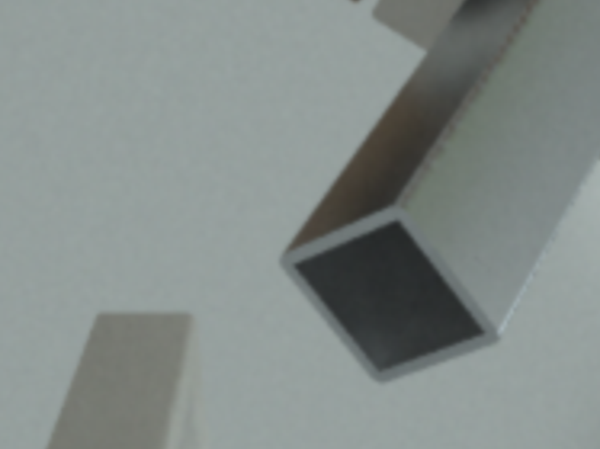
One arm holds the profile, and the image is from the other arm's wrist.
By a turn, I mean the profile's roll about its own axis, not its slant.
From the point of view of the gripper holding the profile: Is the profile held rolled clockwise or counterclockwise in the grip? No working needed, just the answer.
Counterclockwise
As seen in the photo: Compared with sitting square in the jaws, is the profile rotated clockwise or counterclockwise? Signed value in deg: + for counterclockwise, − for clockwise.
-28
